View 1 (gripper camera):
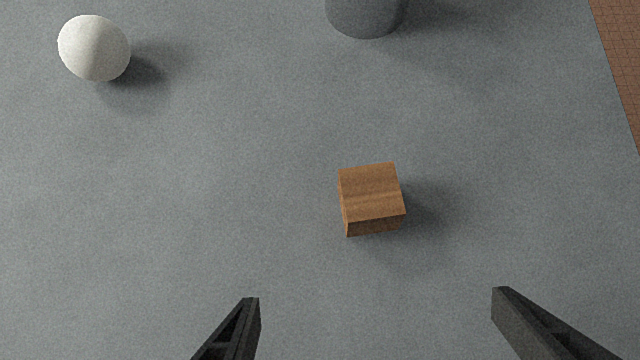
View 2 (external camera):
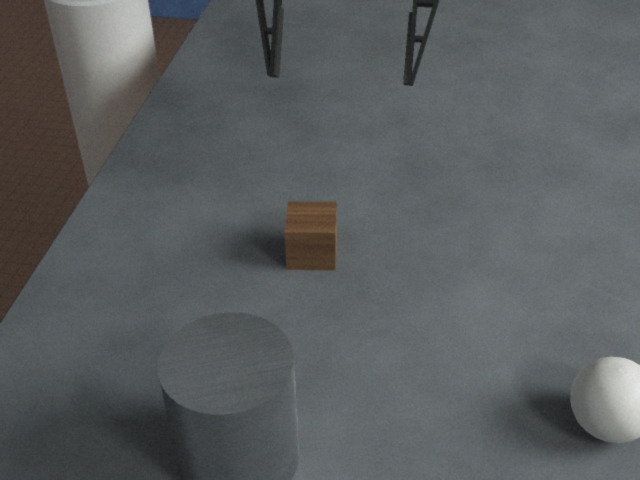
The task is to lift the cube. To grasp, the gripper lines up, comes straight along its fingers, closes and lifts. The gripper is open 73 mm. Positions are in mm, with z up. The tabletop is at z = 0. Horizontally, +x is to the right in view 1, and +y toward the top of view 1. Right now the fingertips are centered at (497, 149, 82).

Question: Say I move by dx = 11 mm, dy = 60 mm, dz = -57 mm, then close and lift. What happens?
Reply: It's held firmly, and lifts cleanly.
